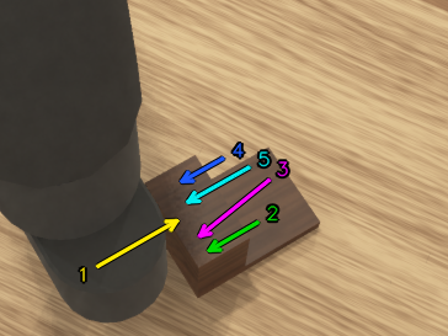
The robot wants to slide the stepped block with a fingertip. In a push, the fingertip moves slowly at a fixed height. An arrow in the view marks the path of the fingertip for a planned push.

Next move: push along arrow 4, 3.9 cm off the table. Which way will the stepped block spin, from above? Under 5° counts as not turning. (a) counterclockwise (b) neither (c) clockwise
a
